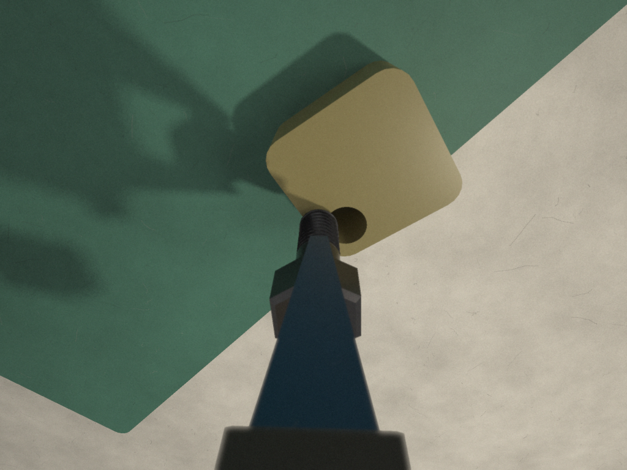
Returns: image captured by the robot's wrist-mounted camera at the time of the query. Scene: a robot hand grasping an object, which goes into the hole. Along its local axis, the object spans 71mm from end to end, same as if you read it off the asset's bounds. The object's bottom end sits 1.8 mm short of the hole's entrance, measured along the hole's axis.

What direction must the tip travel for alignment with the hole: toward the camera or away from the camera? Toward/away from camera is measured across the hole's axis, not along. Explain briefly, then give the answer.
Tip at (318, 225), hole at (345, 225)
Gap along the axis ≈ 1.8 mm
Pushed straight in, it lands at (318, 223)
Its miss has a component of 3.0 px toward the camera
Scale that way ≈ 1.71 px/mm
Offset = 3.0 / 1.71 = 1.8 mm
So: away
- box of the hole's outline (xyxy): [325, 206, 366, 243]
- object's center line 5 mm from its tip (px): (318, 230)
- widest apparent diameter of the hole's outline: 42 px
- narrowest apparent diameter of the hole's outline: 37 px
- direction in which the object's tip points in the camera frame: [0.03, -0.49, 0.87]
